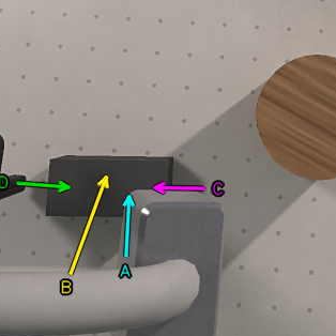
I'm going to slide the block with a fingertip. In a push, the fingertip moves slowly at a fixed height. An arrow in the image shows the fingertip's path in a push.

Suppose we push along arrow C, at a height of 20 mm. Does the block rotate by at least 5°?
No
